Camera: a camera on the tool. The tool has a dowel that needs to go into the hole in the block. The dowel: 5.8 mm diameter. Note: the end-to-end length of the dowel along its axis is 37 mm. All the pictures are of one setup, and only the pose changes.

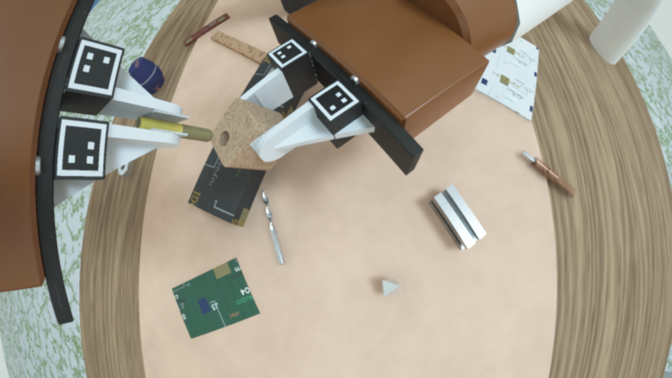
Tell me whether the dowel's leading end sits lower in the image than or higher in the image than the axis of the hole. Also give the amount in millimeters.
0.0 mm
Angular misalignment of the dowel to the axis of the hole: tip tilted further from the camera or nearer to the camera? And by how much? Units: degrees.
0°
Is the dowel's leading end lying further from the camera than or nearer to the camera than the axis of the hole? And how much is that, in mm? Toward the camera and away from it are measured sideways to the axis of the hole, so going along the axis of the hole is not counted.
0.0 mm

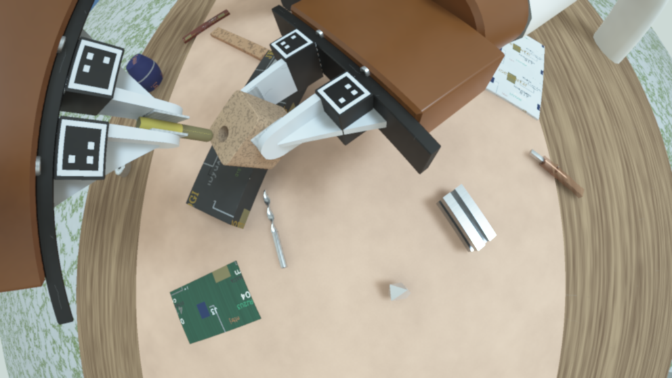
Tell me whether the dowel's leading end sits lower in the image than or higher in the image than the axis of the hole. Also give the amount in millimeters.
lower, 1.9 mm
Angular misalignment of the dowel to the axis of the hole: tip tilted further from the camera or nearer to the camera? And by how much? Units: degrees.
0°
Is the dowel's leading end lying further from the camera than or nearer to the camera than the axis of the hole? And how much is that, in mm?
further, 7.2 mm

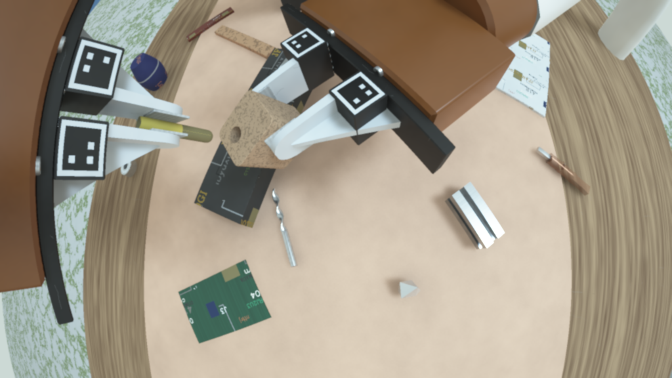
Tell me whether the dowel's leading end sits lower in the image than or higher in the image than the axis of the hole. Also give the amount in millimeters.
lower, 2.8 mm
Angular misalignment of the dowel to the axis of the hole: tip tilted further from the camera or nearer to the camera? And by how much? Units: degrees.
further, 1°
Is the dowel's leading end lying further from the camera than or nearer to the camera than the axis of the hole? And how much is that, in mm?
further, 12.2 mm

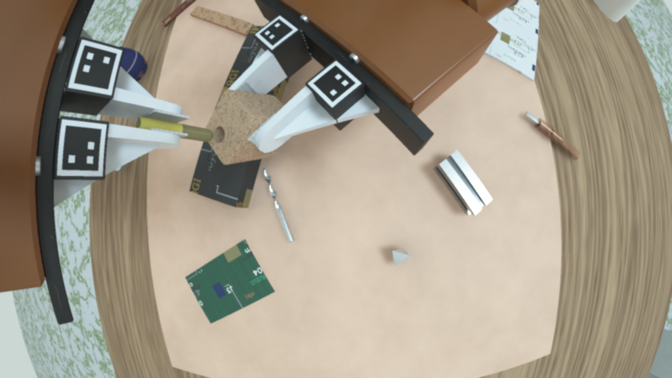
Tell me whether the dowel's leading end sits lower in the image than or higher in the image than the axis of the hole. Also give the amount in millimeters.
lower, 0.6 mm
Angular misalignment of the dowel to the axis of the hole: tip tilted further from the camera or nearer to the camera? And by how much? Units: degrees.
nearer, 1°
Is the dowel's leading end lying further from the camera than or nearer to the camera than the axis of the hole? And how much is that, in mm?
further, 4.8 mm
